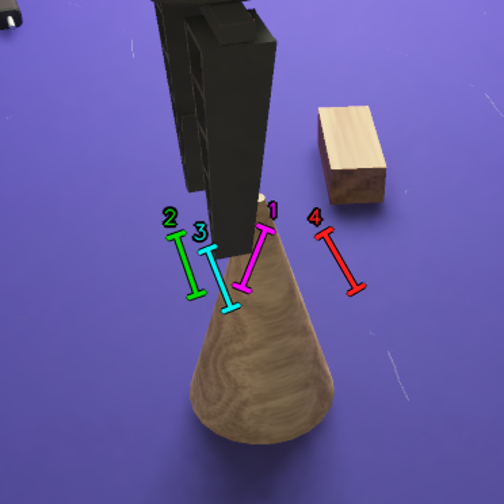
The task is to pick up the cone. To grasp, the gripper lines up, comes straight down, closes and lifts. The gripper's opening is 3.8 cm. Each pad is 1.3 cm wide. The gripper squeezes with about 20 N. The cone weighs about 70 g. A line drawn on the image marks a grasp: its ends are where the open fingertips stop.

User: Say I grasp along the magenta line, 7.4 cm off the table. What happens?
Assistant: It's held firmly, and lifts cleanly.
